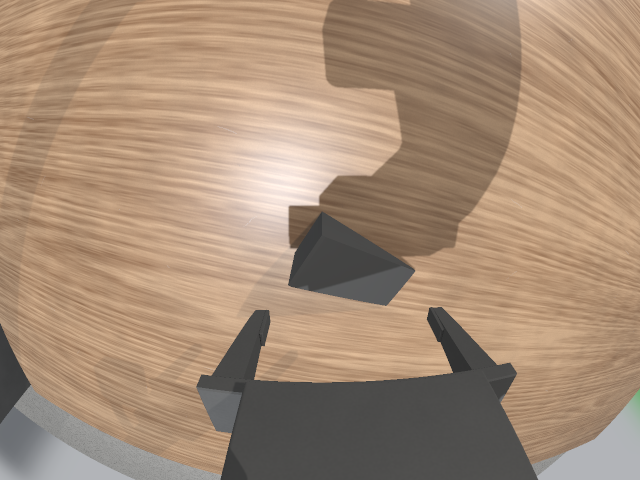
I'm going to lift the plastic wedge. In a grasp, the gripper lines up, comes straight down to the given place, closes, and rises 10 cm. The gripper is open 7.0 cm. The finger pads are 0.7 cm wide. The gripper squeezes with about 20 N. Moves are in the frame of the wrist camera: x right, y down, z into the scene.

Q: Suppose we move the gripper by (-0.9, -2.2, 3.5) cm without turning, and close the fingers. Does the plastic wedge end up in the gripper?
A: No
